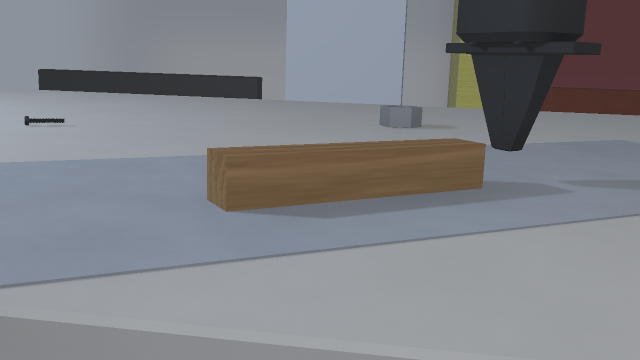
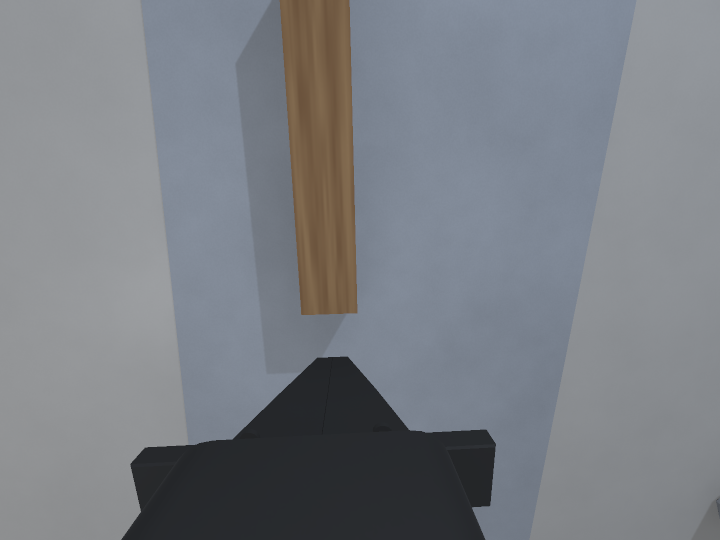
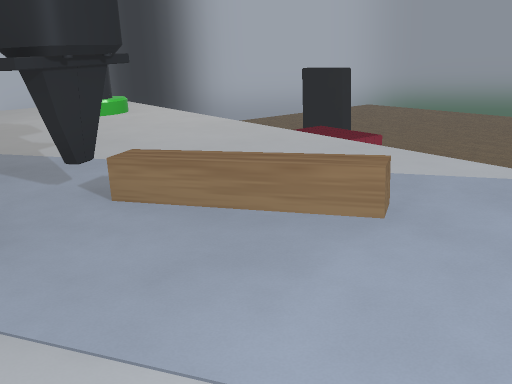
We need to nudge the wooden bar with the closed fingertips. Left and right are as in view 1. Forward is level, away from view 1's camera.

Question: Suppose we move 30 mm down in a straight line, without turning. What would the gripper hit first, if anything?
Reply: The table
